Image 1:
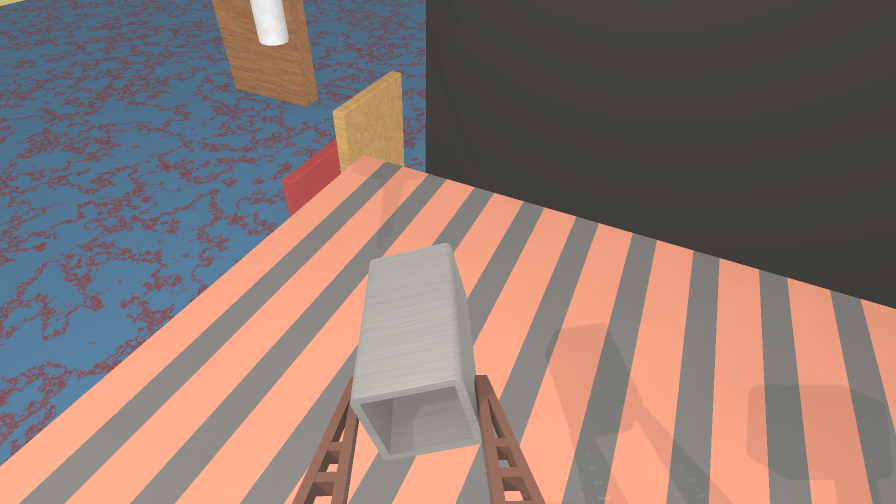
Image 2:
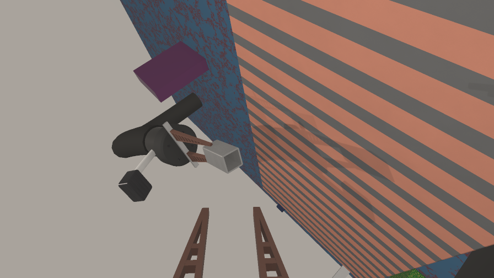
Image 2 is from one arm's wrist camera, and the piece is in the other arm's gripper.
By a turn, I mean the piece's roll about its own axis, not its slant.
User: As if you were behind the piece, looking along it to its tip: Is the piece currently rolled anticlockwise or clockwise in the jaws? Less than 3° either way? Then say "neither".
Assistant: anticlockwise
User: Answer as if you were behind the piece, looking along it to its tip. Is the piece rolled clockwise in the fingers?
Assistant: no
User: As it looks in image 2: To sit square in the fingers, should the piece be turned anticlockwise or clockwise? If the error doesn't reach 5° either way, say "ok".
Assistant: anticlockwise
